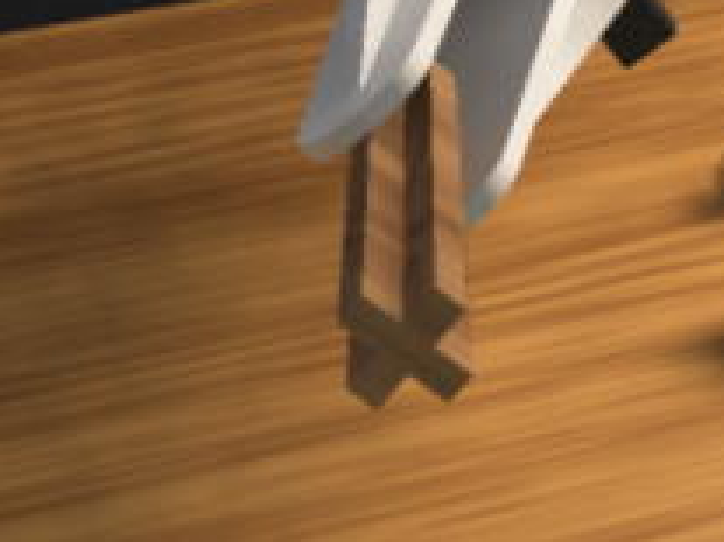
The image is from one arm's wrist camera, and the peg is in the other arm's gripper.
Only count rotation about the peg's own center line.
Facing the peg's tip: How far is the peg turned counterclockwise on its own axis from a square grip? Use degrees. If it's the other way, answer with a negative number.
12
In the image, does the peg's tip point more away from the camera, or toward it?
toward
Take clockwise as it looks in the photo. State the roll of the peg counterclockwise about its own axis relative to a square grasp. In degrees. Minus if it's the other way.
12
